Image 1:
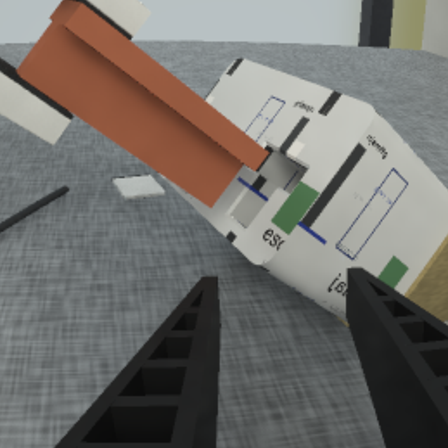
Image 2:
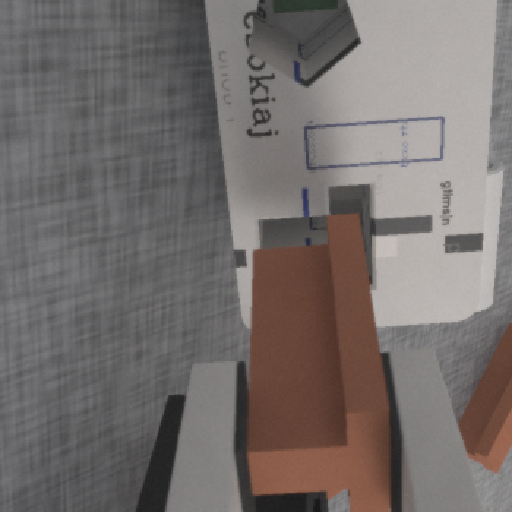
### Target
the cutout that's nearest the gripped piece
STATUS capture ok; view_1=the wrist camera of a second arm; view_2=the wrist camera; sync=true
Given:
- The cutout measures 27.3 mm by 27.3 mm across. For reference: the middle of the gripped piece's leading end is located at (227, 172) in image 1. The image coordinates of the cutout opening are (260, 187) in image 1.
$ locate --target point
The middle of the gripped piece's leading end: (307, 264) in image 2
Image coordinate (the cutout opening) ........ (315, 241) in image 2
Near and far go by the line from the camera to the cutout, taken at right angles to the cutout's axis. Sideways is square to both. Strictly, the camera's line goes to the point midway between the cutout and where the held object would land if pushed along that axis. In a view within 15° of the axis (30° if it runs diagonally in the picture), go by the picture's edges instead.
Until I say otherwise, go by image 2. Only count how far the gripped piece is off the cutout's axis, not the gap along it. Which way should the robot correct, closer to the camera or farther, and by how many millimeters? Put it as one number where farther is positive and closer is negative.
+1 mm
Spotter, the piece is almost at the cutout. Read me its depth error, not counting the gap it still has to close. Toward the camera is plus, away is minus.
+1 mm
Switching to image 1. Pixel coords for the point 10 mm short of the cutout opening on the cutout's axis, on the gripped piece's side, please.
(240, 172)
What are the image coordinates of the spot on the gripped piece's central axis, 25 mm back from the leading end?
(171, 130)
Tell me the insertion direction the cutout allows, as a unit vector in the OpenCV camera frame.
[0.68, 0.49, 0.55]
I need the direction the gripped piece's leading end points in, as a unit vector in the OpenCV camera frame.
[0.68, 0.49, 0.55]
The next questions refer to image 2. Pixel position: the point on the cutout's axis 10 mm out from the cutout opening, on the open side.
(317, 261)
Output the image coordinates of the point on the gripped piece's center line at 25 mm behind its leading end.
(310, 322)
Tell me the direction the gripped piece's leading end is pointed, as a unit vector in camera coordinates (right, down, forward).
[-0.02, -0.63, 0.78]
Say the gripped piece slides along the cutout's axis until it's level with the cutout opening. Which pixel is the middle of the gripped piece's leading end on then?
(305, 237)
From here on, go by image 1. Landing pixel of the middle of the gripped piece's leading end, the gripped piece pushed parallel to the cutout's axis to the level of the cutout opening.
(254, 192)
